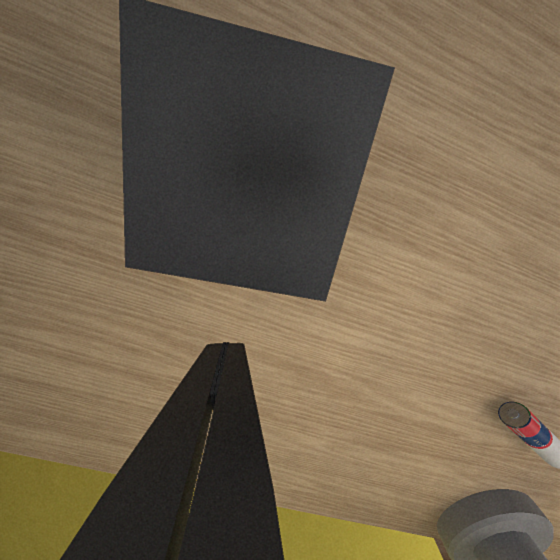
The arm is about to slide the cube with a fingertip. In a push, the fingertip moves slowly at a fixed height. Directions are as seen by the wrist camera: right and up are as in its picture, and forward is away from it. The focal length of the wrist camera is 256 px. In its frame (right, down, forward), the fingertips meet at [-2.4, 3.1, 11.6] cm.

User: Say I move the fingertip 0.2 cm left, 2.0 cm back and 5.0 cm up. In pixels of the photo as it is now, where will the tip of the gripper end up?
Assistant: [209, 229]

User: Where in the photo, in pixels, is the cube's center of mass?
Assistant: [252, 178]

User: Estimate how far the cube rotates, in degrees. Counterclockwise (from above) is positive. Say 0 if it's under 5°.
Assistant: -7

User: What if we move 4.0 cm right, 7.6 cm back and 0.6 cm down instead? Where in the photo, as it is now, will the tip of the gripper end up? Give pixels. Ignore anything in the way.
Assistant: [379, 515]
